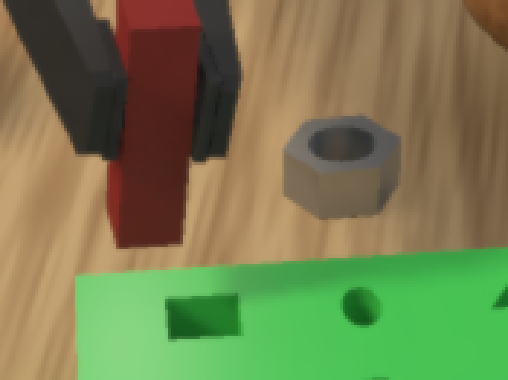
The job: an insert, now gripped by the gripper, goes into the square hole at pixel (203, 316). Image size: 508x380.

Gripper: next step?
Swing the insert's tail end 6 degrees left and 6 degrees away from the camera, pivoting on its lower end. Twist it 8 degrees clockwise, as seen from its tail end. Move the insert 7.5 mm right and 2.6 mm towards the camera. Then slide it straight in.
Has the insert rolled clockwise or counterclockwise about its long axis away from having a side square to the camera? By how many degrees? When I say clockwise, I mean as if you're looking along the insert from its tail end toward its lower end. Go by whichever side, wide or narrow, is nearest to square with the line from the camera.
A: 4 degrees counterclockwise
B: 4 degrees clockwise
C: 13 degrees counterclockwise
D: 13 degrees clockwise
C
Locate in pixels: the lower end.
[144, 226]
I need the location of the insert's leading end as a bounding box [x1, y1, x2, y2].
[105, 203, 182, 249]
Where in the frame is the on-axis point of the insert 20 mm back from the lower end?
[152, 98]
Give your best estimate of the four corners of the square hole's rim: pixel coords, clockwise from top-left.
[165, 298], [238, 293], [243, 335], [168, 340]
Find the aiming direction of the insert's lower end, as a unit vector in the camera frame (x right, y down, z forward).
[-0.05, 0.65, 0.76]
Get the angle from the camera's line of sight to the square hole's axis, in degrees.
55
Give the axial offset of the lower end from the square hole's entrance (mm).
13.1
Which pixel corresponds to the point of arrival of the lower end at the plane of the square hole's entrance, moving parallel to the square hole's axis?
[148, 308]
